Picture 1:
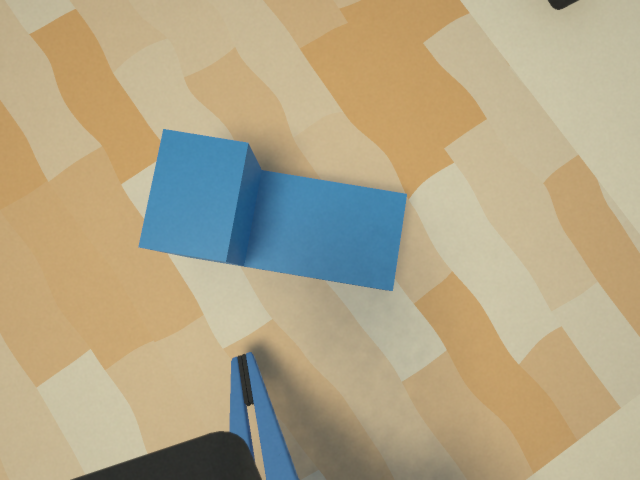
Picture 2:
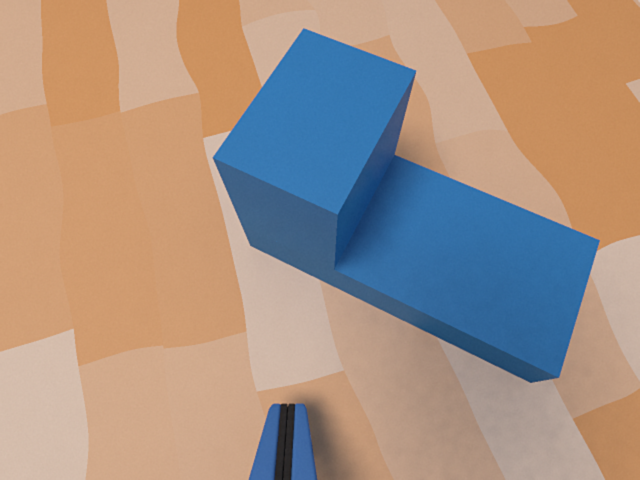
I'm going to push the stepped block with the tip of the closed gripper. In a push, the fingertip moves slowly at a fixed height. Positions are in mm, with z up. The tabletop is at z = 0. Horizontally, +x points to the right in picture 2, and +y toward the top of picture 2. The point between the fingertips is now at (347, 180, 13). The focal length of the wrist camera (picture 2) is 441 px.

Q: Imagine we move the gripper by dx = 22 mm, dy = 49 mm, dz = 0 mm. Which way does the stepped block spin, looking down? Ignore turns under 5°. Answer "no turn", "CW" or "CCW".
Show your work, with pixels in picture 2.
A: The push goes from (288, 407) to (361, 243).
In picture 2, it goes mostly up.
The center of mass is at (378, 210). Projected to the push's height, it's at (376, 220).
The push's line passes through the center of mass.
Pushing up, through the center of mass, slides it with almost no turn.
Answer: no turn

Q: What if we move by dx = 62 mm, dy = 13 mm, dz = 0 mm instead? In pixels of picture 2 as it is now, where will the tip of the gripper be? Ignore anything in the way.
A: (505, 359)
